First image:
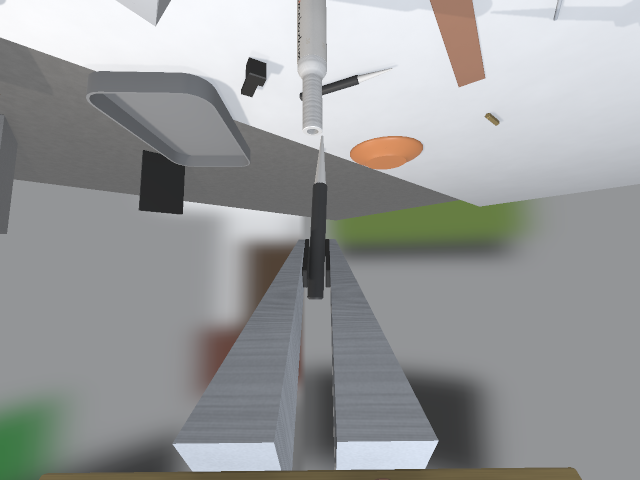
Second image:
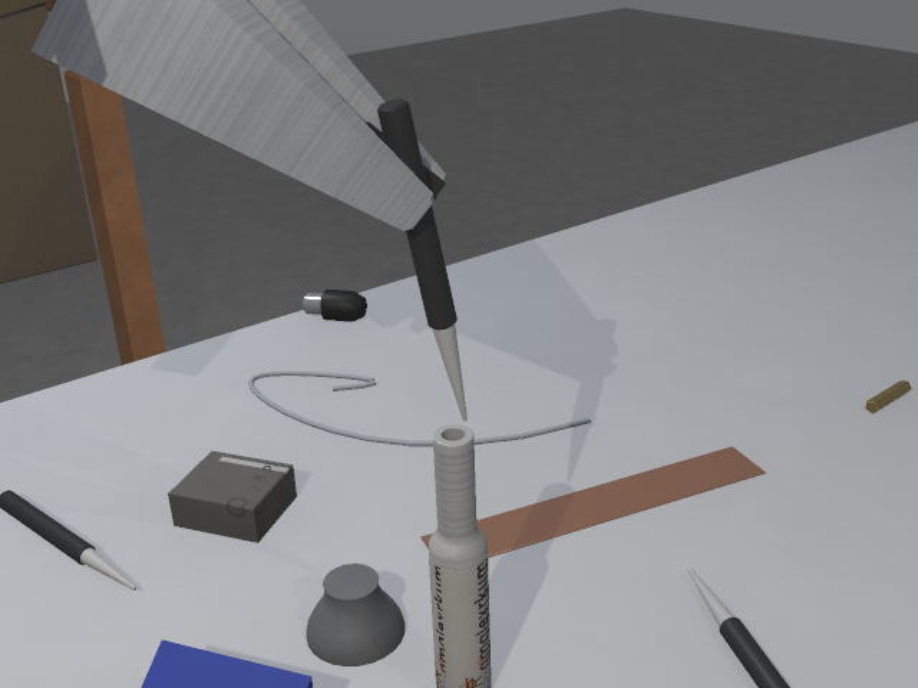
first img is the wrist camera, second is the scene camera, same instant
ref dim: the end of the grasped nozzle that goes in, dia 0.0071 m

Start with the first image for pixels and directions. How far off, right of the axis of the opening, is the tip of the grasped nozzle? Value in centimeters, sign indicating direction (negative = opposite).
0.62

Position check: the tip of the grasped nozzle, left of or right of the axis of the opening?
Right

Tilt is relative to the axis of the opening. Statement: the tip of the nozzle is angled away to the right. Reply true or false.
true

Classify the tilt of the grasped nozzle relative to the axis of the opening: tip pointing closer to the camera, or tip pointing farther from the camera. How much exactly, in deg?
Farther, 9°

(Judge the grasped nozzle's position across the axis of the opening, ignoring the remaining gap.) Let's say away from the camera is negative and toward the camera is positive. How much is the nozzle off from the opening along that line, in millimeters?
-2.5 mm
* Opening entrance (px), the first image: [312, 131]
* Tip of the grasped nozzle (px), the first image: [322, 136]
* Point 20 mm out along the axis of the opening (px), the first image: [312, 161]
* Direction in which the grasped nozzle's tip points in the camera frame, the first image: [0.03, -0.96, 0.27]
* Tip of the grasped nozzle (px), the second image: [465, 420]
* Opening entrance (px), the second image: [453, 434]
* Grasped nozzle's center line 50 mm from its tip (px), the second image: [432, 277]
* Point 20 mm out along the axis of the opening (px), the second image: [450, 377]
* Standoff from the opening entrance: 0.18 cm
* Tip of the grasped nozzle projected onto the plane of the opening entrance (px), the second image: [465, 425]
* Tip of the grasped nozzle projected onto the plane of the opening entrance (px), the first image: [322, 133]

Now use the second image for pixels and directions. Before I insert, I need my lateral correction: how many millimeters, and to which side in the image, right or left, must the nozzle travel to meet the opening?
3.9 mm, left

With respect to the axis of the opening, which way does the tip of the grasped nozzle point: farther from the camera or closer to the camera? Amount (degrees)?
Farther, 1°

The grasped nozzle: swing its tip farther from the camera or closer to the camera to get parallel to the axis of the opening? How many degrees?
Closer, 1°
